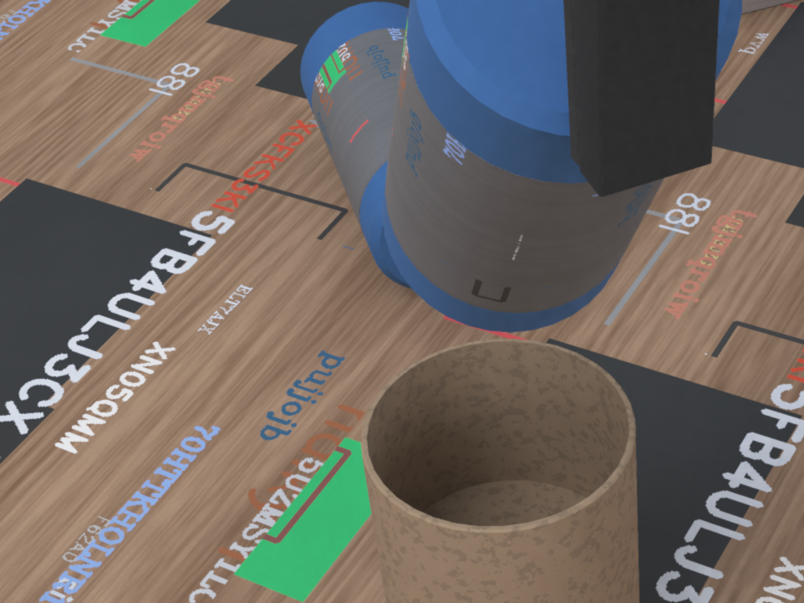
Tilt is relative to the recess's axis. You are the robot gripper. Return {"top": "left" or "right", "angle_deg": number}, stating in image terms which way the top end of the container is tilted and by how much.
{"top": "right", "angle_deg": 8}
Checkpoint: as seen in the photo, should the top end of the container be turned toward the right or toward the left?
left
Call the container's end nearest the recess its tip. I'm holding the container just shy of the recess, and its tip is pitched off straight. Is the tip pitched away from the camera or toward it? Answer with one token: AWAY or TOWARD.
AWAY
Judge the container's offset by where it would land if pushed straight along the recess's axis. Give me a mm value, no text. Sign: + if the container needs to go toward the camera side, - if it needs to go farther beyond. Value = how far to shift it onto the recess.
-5.6
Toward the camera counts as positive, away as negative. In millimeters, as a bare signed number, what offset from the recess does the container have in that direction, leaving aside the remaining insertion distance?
5.6
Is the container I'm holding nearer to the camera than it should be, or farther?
It's nearer than it should be.
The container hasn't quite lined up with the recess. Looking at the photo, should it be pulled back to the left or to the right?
It should be pulled back to the left.
